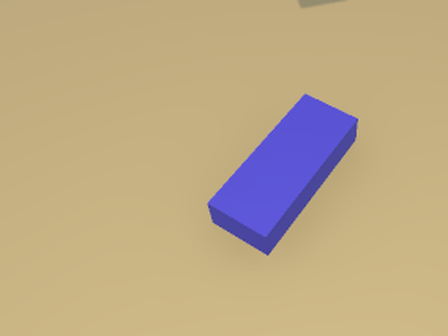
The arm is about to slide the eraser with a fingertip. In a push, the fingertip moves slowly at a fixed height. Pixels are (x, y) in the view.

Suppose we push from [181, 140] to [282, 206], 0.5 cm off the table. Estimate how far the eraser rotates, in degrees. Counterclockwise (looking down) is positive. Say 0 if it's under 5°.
37
